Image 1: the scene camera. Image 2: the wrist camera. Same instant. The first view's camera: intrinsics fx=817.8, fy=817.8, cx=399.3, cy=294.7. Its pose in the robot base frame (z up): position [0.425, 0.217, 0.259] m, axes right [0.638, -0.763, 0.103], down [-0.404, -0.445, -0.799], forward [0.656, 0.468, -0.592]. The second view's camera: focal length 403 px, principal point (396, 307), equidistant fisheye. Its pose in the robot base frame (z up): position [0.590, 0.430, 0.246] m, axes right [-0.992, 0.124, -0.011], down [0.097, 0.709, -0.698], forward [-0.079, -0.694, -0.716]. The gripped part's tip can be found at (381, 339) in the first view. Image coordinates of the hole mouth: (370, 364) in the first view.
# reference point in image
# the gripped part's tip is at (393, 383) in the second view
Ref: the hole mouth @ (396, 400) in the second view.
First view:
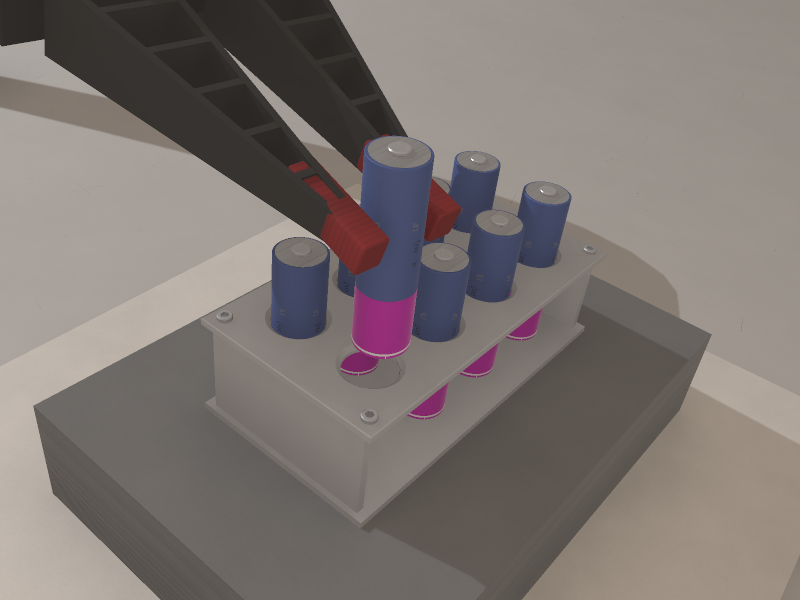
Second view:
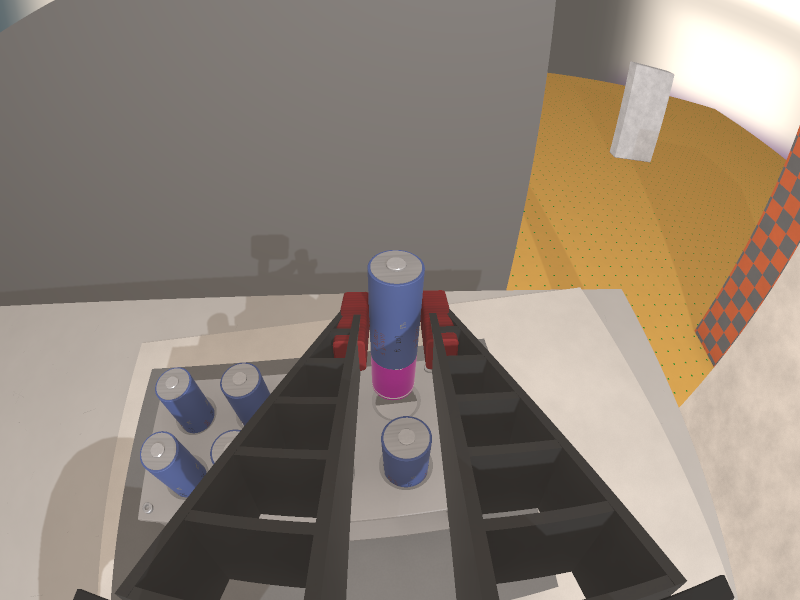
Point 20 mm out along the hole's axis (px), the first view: (376, 315)
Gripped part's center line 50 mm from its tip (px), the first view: (394, 200)
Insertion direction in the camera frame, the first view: [-0.10, 0.80, 0.59]
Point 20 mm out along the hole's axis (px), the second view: (395, 375)
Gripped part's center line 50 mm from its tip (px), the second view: (395, 300)
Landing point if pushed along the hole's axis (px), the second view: (393, 396)
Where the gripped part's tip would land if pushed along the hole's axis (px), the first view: (377, 366)
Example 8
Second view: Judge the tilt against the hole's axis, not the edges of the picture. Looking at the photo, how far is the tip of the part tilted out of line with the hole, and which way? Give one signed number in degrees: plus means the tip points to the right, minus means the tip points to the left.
-1.9°
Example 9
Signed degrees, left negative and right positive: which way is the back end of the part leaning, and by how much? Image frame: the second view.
+1.9°
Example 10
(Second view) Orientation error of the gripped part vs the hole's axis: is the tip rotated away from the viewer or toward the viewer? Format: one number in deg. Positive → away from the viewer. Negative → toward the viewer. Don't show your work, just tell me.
-0.7
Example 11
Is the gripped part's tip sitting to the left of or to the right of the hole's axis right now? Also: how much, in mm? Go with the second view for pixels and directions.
Left, 1 mm
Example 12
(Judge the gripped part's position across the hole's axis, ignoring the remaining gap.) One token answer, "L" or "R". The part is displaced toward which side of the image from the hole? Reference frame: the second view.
L
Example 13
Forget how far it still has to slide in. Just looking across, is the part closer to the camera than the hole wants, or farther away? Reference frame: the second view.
farther away
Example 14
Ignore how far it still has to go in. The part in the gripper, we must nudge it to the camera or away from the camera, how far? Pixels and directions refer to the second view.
To the camera, 2 mm.
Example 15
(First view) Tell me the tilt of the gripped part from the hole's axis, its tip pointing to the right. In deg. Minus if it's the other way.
+0.8
